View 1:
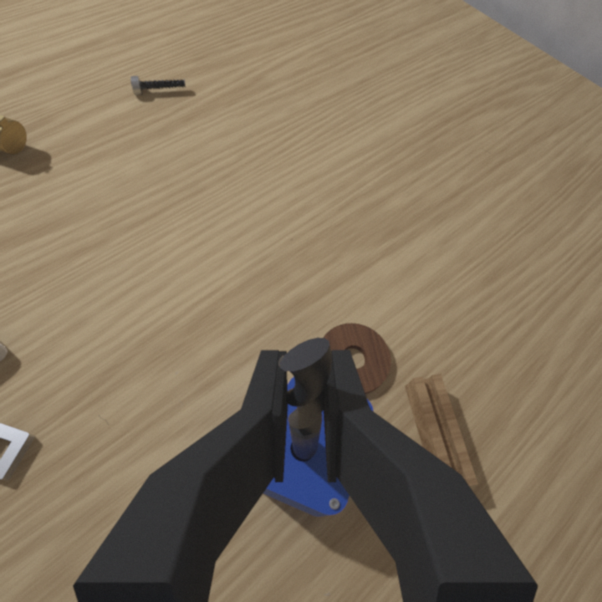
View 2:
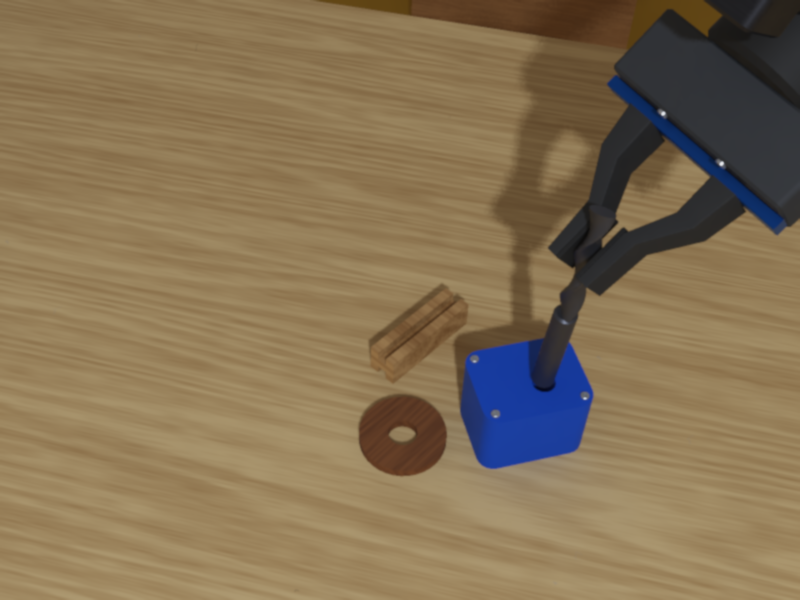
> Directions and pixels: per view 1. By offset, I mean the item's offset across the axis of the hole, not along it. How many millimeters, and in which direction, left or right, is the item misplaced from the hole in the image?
1.0 mm, right

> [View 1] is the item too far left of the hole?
no

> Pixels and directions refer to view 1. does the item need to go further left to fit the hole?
yes

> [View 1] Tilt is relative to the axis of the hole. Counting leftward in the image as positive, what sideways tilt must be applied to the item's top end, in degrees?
-5.3°

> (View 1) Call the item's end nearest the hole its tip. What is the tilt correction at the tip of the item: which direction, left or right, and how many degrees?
Left, 5.3°
